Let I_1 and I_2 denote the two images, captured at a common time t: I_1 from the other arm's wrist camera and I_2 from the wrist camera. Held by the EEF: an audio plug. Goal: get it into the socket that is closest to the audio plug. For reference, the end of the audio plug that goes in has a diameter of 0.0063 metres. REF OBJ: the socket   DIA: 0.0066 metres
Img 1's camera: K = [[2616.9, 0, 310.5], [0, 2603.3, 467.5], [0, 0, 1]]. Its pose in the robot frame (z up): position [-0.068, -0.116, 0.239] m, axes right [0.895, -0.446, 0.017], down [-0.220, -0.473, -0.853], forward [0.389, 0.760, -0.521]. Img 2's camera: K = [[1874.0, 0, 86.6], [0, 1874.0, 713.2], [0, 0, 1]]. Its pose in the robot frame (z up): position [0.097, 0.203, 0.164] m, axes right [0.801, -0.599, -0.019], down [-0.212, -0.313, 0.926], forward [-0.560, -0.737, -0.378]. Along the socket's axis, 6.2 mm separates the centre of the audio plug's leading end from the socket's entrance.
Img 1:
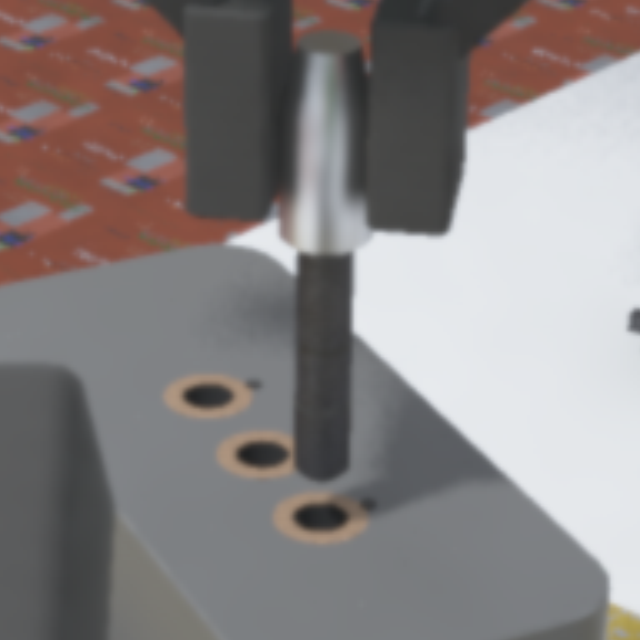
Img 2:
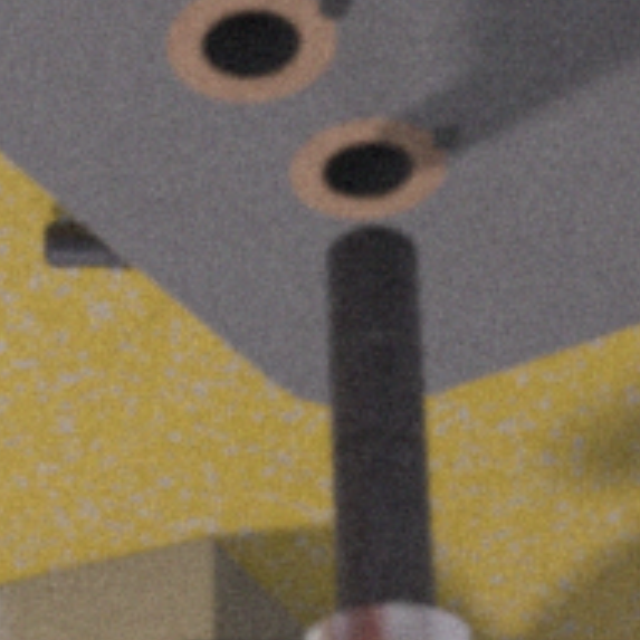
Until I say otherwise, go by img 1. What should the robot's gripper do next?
It's lined up and straight, so guide it straight in.
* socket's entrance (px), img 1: (320, 517)
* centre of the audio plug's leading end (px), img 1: (321, 471)
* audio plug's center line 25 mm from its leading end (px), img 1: (325, 274)
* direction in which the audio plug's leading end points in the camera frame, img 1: [-0.01, 0.85, 0.52]
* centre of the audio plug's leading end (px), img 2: (370, 243)
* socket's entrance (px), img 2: (367, 170)
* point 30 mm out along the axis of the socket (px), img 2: (385, 551)
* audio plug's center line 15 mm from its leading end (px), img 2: (378, 432)
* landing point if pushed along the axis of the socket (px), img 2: (367, 170)
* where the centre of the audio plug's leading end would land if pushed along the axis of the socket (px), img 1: (320, 517)

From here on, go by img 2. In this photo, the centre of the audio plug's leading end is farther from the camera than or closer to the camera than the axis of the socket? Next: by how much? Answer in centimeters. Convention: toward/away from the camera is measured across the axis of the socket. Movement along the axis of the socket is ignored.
0.00 cm
